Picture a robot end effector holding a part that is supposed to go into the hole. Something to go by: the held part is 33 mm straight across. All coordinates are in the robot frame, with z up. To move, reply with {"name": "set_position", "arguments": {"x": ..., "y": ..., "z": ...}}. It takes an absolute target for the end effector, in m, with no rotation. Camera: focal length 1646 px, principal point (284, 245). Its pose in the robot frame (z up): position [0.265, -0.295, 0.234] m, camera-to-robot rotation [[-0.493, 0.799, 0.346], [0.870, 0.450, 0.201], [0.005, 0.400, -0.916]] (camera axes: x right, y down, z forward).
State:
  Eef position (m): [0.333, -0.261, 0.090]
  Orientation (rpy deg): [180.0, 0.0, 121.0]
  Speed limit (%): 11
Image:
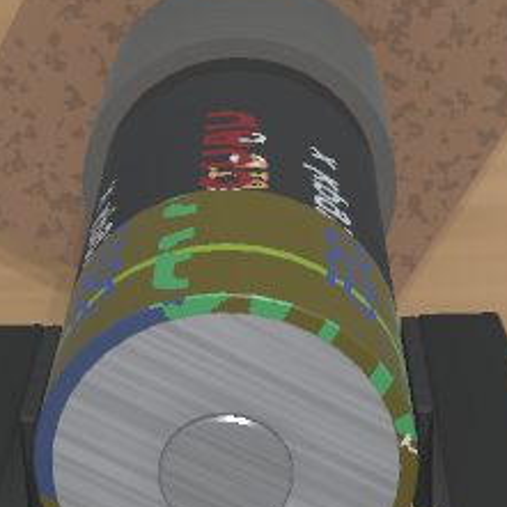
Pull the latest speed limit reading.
11%
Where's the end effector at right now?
[0.333, -0.261, 0.090]
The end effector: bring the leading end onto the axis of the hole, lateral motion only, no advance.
{"name": "set_position", "arguments": {"x": 0.333, "y": -0.261, "z": 0.090}}
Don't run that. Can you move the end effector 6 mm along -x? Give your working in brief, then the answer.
Now at [0.333, -0.261, 0.090]
Move by [-0.006, 0.000, 0.000]
x: 0.333 - 0.006 = 0.327
y: -0.261 + 0.000 = -0.261
z: 0.090 + 0.000 = 0.090
So: {"name": "set_position", "arguments": {"x": 0.327, "y": -0.261, "z": 0.090}}
